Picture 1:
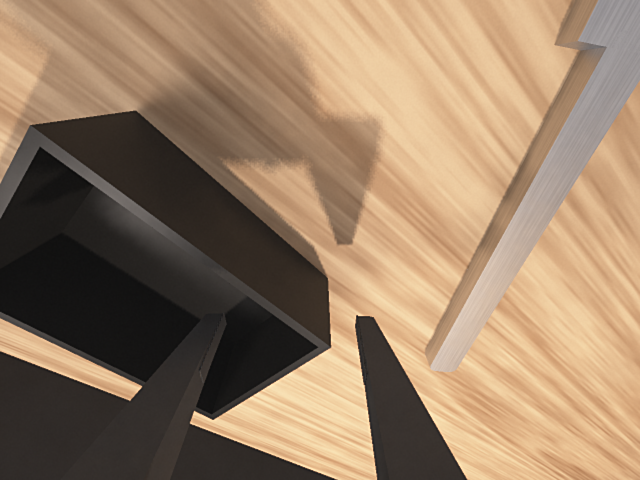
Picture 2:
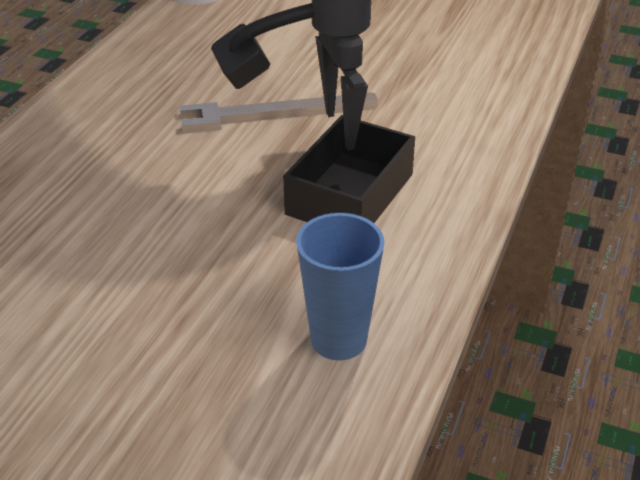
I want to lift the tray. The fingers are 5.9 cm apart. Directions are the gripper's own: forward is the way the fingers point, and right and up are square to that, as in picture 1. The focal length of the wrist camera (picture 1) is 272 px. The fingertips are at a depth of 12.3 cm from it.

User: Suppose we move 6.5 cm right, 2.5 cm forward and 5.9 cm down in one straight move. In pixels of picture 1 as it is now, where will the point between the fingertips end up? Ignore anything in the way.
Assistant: (397, 357)

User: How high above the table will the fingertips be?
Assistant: 1.6 cm

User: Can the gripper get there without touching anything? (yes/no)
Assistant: no

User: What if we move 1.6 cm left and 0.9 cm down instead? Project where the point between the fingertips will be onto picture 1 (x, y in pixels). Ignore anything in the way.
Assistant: (256, 332)

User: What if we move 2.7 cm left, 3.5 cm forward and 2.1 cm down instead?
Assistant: (252, 300)

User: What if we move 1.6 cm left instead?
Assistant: (254, 318)

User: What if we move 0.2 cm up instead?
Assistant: (290, 316)

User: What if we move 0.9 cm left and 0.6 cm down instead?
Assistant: (271, 328)

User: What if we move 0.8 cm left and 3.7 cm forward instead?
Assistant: (283, 270)

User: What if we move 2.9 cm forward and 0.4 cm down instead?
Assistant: (295, 285)

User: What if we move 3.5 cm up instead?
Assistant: (288, 255)
